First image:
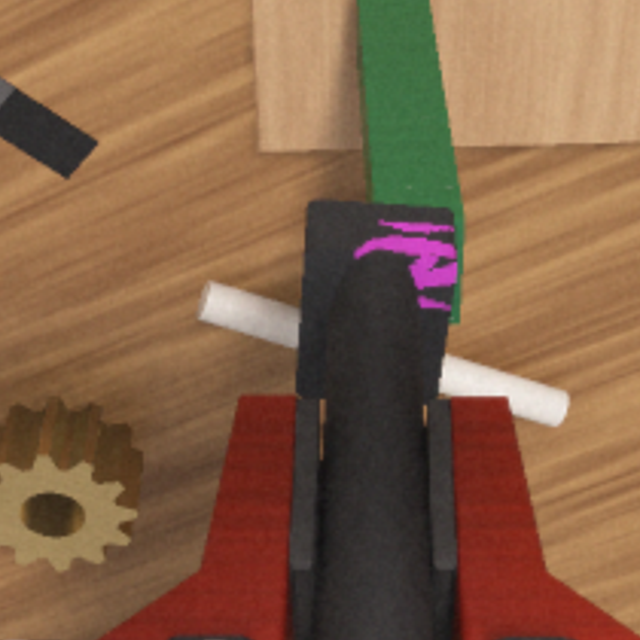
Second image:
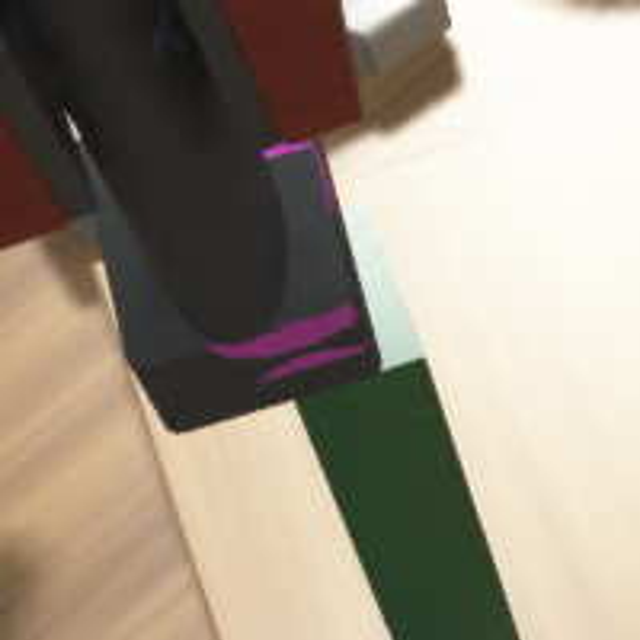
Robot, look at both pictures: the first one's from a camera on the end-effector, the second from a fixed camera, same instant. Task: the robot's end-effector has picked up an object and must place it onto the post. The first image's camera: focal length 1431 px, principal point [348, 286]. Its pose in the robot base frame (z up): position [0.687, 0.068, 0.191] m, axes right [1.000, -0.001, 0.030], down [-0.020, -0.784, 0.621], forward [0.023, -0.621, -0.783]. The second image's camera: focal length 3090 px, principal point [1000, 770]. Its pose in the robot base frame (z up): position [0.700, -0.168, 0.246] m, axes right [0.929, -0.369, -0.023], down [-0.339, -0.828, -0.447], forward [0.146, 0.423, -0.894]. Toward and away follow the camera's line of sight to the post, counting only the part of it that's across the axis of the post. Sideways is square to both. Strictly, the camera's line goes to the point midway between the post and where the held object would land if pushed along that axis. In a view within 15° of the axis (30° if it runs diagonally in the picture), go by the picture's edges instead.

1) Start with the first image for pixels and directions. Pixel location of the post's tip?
[418, 274]
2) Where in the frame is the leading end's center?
[373, 277]
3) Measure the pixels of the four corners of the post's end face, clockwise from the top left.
[375, 222], [465, 220], [459, 324], [375, 326]
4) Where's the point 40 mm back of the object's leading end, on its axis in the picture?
[373, 562]
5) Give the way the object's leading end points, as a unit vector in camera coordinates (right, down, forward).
[0.02, -0.63, 0.78]
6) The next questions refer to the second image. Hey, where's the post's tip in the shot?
[330, 298]
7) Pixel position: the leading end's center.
[248, 291]
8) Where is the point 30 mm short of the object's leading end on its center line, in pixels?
[111, 15]
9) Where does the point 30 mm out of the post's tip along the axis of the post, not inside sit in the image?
[225, 18]
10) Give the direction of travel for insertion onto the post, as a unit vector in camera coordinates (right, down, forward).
[0.02, 0.45, 0.89]
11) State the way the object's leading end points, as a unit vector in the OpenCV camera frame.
[0.06, 0.43, 0.90]
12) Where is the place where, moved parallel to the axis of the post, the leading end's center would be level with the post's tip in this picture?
[255, 307]
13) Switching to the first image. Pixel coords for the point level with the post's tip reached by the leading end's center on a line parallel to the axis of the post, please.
[372, 266]
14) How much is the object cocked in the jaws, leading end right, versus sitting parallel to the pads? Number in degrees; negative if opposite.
0
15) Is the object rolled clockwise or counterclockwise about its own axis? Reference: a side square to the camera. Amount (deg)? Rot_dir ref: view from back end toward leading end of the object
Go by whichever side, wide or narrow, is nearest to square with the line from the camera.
clockwise, 5 degrees
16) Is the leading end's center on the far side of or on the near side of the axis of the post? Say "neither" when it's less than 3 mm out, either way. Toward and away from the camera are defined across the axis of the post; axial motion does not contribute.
neither
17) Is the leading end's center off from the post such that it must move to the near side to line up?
no
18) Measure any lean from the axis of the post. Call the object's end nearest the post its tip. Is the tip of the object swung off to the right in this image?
Yes.
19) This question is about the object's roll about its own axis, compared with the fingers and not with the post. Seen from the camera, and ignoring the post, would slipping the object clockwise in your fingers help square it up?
No
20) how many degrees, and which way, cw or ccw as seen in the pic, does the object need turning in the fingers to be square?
5° ccw
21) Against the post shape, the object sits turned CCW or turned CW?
CW
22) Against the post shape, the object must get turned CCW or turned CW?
CCW
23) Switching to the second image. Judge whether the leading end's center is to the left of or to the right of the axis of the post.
left
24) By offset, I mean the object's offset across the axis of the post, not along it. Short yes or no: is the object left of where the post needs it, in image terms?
Yes
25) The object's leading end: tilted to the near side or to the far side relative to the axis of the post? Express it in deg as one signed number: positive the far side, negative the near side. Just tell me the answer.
0
